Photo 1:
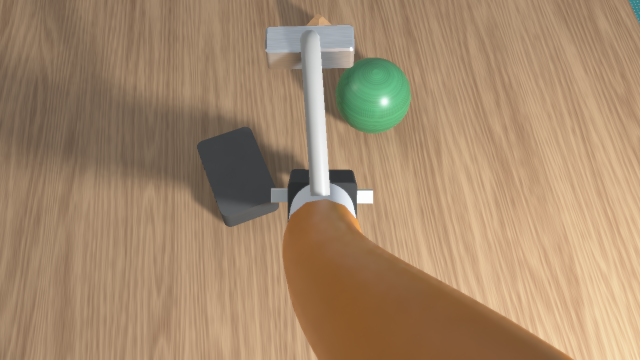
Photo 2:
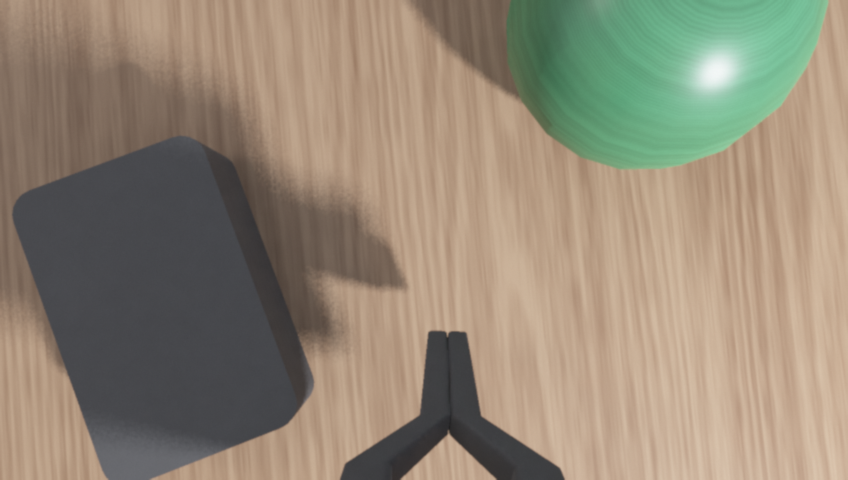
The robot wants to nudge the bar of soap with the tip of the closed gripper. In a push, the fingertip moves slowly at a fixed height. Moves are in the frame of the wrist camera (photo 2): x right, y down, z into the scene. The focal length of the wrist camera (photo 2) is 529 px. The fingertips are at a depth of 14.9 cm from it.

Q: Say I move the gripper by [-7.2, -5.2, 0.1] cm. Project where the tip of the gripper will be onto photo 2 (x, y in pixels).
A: [192, 158]

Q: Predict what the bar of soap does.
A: It slides, and turns counterclockwise by about 15° (seen from above).

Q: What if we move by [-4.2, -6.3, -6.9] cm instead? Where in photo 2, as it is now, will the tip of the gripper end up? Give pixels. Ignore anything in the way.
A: [189, 15]
